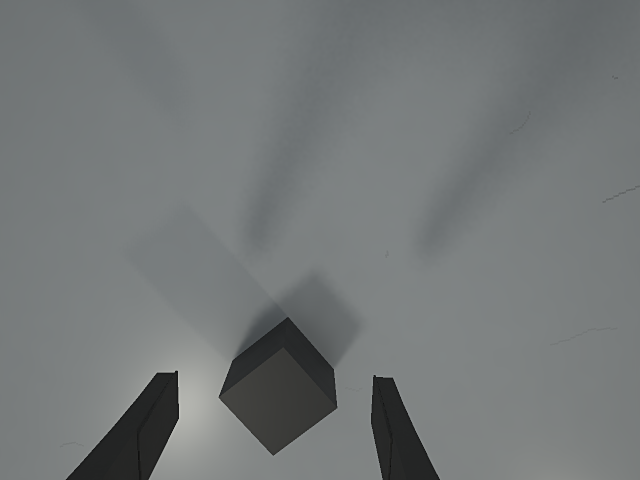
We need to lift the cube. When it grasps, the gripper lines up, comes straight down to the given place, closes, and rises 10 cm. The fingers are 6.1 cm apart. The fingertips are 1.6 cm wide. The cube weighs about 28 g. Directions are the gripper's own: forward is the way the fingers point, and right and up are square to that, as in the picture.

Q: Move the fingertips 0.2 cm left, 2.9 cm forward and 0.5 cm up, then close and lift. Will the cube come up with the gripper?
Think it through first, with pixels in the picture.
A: Open fingertips: (195, 342) and (358, 346)
Their height above the table: 2.8 cm
Way in: clear.
The fingers overlap it by 0.4 cm from their tips.
They meet a corner or a slope.
That's too steep for friction to hold.
Answer: No
